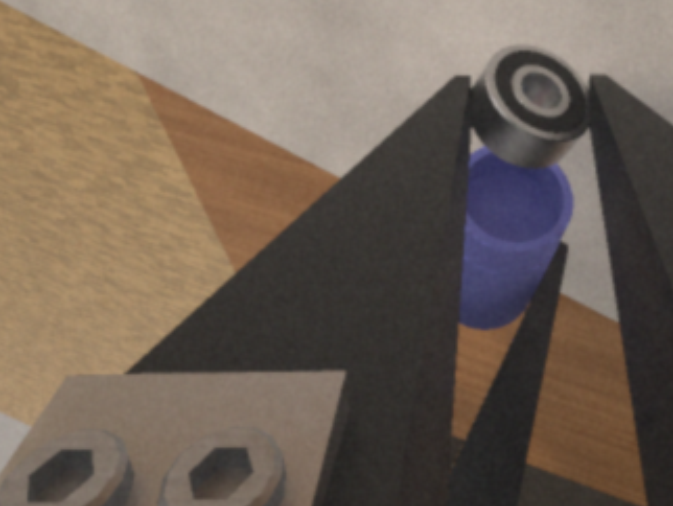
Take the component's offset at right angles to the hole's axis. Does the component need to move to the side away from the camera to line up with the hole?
Yes
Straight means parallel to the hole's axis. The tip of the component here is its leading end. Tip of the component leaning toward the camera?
Yes
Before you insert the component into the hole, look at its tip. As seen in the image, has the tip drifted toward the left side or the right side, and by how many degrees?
The left side, 13 degrees
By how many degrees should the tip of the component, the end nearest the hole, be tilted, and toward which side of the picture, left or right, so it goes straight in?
13° to the right
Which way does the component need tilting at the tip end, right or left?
Right
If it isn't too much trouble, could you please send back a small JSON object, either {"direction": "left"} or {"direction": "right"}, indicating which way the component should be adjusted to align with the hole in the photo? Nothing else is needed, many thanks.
{"direction": "right"}
